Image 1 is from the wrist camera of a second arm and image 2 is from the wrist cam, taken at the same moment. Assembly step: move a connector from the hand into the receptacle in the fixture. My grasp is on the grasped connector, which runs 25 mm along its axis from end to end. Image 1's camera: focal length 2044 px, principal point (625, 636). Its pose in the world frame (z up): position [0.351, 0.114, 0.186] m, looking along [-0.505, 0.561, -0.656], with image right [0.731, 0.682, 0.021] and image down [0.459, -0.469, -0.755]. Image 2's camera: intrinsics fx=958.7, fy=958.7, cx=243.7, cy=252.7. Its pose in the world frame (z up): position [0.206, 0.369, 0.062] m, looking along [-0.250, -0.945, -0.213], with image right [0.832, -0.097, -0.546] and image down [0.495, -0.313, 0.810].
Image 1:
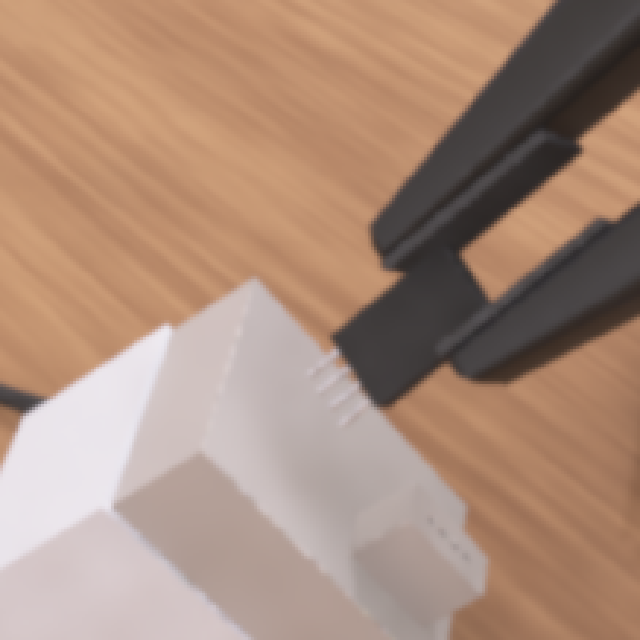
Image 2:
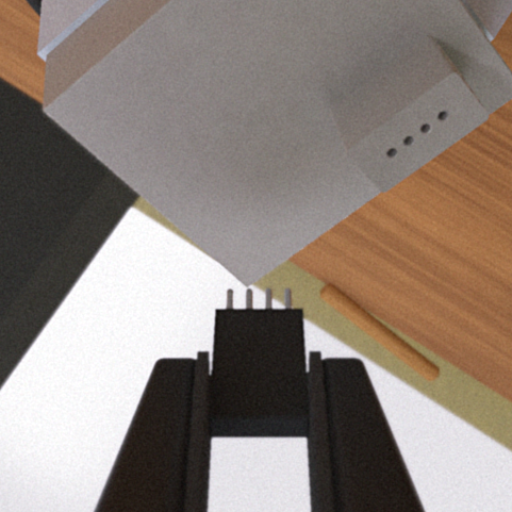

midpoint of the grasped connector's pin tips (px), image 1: (325, 399)
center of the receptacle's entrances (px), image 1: (449, 539)
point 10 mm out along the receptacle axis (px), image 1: (508, 506)
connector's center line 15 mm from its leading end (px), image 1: (412, 329)
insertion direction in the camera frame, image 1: [-0.82, 0.42, 0.39]
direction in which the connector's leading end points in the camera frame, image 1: [-0.77, 0.55, 0.33]
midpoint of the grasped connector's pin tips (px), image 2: (258, 291)
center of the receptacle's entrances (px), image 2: (417, 134)
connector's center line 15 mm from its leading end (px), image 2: (259, 367)
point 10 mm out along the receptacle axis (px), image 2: (441, 179)
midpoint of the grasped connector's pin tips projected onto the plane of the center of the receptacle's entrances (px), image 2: (256, 278)
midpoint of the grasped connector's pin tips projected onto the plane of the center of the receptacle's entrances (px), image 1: (309, 409)

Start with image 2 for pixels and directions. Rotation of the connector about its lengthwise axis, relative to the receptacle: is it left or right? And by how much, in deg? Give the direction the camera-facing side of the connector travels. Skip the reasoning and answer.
39 degrees right

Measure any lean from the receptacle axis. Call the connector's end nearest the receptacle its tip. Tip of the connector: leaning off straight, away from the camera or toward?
Away

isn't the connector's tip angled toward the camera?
no

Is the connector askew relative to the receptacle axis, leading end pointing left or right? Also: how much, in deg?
7 degrees right

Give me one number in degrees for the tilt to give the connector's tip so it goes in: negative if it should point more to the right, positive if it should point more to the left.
+7°

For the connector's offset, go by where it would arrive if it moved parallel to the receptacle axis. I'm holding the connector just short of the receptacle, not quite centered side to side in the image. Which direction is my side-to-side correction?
Rightward.

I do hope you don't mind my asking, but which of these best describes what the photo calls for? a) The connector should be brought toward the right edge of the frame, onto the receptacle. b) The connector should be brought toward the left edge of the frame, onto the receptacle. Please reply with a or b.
a

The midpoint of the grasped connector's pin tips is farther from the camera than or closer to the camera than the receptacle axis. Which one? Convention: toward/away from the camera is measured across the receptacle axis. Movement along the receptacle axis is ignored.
farther

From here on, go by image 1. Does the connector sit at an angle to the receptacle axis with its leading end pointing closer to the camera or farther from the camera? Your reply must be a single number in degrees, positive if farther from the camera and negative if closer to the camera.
-4

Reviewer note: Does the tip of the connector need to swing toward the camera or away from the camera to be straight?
The tip needs to swing 4° away from the camera.
